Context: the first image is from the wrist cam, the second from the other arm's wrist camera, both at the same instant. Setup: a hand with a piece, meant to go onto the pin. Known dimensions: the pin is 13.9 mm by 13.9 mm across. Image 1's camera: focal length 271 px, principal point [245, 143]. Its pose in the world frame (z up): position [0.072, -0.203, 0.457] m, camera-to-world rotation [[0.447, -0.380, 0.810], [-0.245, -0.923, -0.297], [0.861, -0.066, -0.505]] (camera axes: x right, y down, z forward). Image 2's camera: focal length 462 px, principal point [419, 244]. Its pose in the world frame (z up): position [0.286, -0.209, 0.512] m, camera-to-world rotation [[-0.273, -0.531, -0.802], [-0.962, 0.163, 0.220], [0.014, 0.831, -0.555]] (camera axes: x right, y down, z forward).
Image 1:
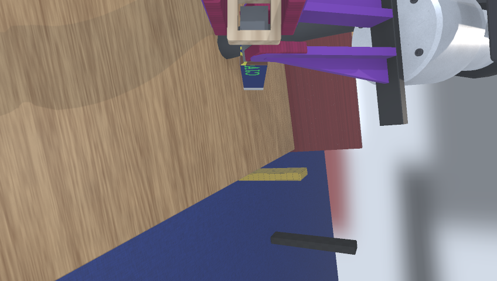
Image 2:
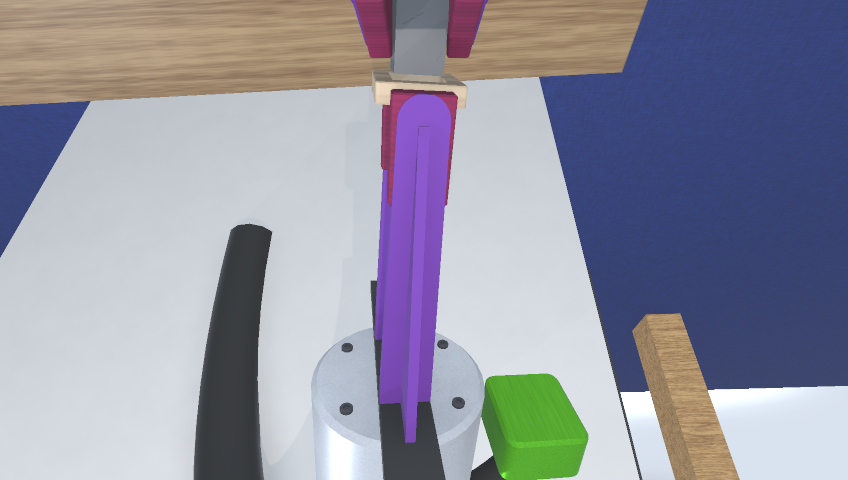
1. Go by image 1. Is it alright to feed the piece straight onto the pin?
Yes. It's lined up and straight, so slide it straight on.
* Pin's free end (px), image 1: [254, 19]
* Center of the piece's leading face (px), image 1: [254, 19]
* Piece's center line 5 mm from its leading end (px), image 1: [254, 14]
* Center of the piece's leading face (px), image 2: [417, 77]
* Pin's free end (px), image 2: [415, 71]
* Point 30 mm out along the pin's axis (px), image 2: [409, 170]
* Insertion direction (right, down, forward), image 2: [0.07, -0.89, -0.46]
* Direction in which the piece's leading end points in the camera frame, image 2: [0.07, -0.89, -0.45]
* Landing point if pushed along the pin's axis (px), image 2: [417, 71]
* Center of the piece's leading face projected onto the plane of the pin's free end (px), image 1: [254, 20]

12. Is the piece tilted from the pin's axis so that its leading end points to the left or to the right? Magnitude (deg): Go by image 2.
0°
